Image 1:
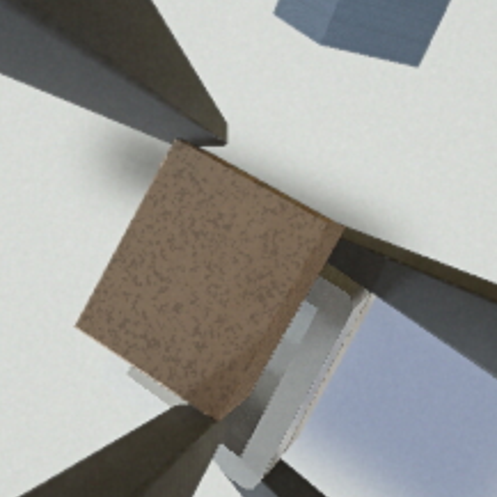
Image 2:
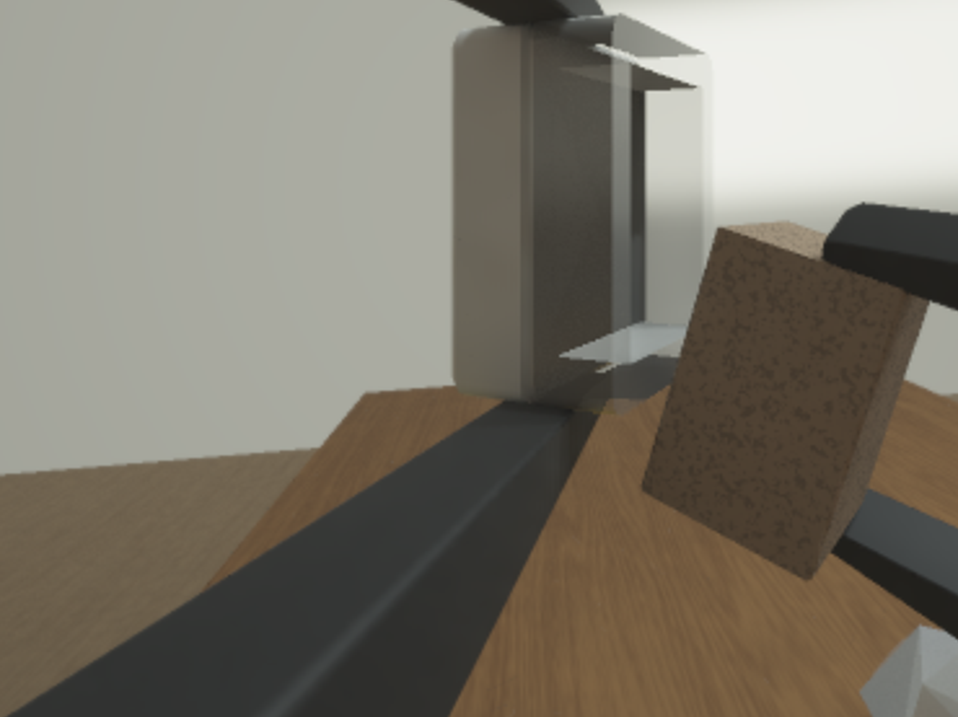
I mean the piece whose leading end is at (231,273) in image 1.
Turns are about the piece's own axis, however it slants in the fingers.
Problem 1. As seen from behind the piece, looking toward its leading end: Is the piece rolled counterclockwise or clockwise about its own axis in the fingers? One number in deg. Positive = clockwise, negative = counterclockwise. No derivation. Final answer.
30
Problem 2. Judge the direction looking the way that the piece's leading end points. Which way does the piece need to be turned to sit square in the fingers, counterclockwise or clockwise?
counterclockwise
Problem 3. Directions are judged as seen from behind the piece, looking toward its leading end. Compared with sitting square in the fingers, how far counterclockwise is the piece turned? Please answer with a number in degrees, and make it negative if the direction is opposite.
-30
